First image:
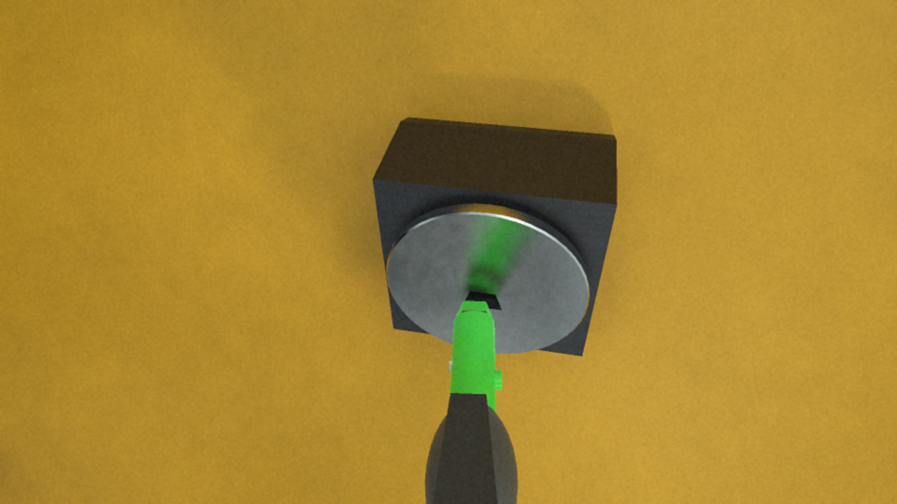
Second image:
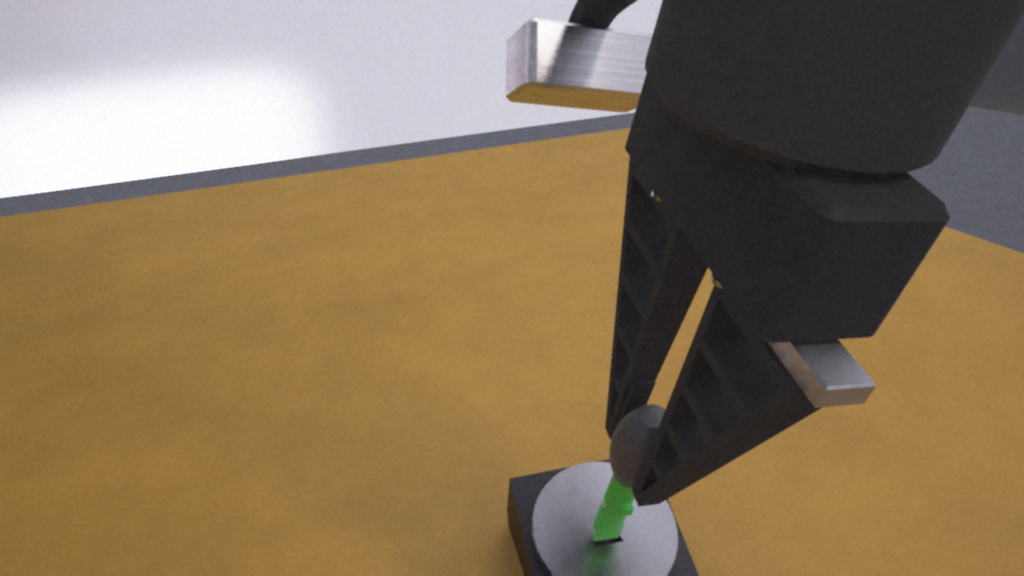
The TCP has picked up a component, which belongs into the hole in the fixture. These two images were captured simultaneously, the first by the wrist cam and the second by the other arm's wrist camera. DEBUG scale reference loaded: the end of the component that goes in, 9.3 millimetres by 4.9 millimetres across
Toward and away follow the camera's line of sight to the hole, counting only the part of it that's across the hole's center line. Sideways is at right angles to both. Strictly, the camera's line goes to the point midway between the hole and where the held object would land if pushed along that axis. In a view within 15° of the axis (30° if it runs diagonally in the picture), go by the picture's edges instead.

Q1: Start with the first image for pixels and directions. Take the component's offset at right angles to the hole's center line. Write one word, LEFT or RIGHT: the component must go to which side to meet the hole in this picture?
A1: RIGHT
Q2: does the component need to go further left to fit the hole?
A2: no
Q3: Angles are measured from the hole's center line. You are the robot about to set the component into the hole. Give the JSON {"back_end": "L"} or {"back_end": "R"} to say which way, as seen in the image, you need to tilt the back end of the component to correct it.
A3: {"back_end": "L"}
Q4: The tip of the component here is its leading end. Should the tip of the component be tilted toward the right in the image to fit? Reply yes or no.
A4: yes
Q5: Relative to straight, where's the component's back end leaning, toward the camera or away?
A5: It's leaning toward the camera.
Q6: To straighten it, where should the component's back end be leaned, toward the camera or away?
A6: It should be leaned away from the camera.
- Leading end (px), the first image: (474, 307)
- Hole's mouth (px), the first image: (482, 300)
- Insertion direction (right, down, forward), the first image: [0.20, -0.68, 0.70]
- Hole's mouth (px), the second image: (606, 536)
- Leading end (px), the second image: (603, 533)
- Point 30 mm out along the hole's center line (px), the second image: (619, 497)
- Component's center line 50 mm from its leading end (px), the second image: (642, 443)
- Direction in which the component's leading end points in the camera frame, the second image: [-0.16, 0.77, 0.62]
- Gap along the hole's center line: 0.3 cm
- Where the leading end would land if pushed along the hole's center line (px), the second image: (602, 537)
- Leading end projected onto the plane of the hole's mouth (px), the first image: (476, 299)
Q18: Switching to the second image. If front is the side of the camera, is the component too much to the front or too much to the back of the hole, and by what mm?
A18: Too much to the front, 1 mm.
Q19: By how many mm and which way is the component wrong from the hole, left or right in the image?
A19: 1 mm left
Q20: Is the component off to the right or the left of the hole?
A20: It's off to the left.
